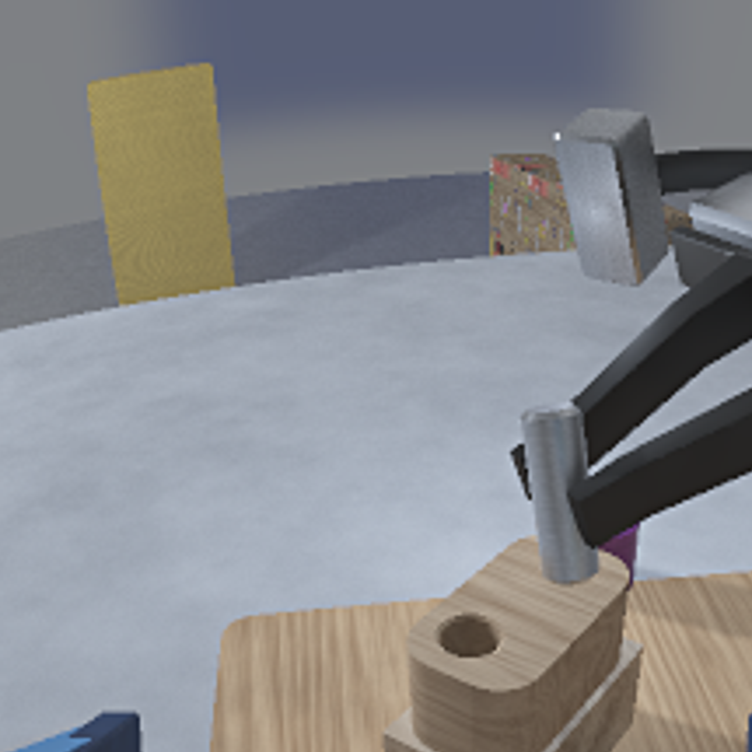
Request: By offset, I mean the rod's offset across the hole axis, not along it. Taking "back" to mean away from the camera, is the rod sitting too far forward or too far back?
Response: too far back
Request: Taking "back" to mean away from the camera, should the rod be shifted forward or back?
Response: forward
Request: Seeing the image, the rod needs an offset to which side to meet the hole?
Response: The left
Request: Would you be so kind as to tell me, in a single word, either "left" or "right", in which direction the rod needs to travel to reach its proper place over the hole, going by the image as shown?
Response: left
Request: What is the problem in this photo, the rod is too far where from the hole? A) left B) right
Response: B
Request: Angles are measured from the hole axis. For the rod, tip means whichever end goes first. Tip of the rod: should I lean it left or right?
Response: Left.
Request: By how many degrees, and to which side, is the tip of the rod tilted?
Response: 9° to the right
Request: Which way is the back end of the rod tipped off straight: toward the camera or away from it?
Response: The back end is tipped away from the camera.
